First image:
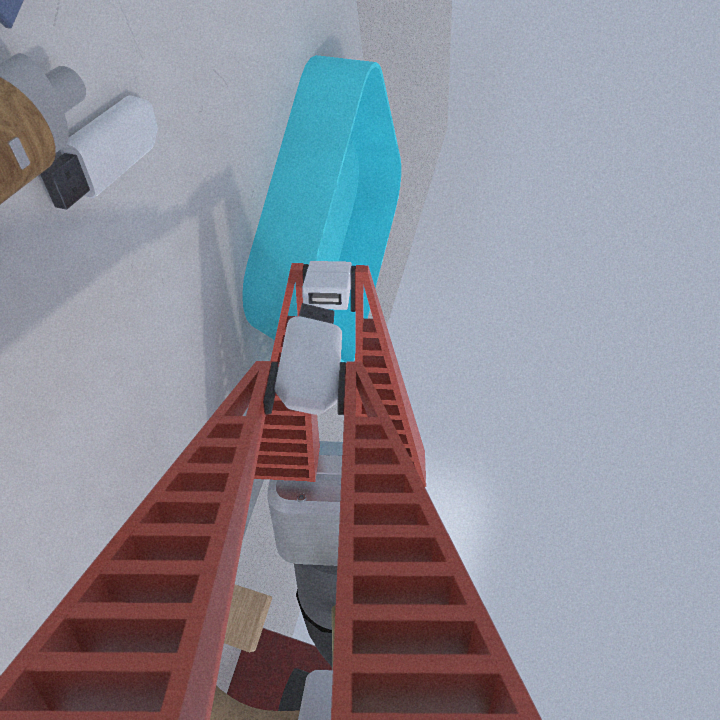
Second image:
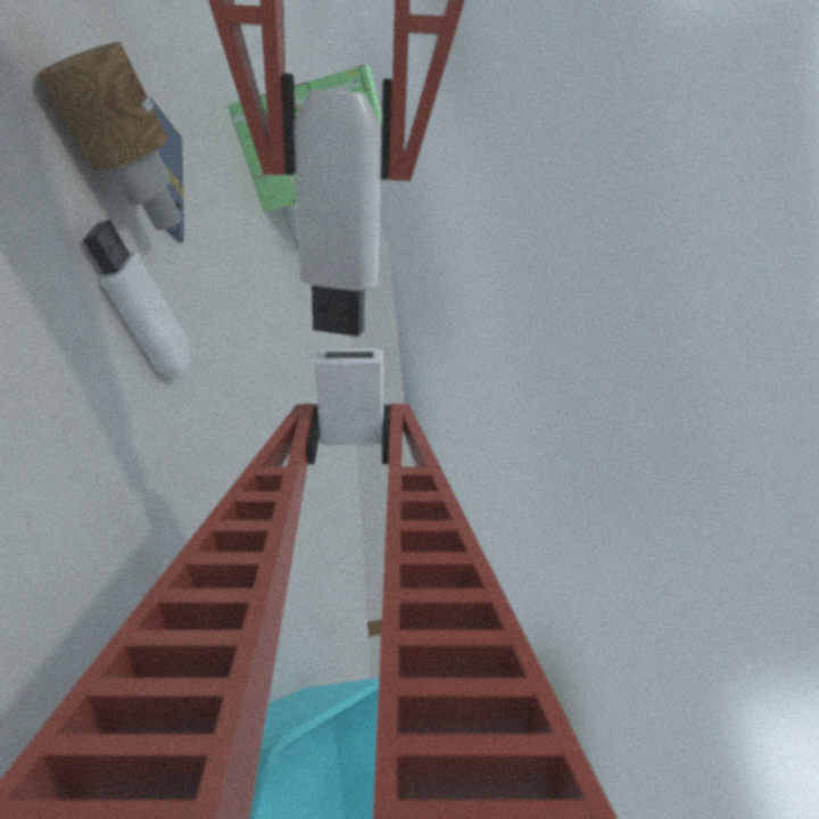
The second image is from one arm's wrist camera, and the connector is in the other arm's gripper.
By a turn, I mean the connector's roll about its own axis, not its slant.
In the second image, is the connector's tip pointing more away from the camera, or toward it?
Away
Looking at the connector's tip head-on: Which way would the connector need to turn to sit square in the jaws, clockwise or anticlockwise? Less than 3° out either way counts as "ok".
Clockwise
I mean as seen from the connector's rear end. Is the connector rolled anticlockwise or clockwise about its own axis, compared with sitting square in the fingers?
Clockwise
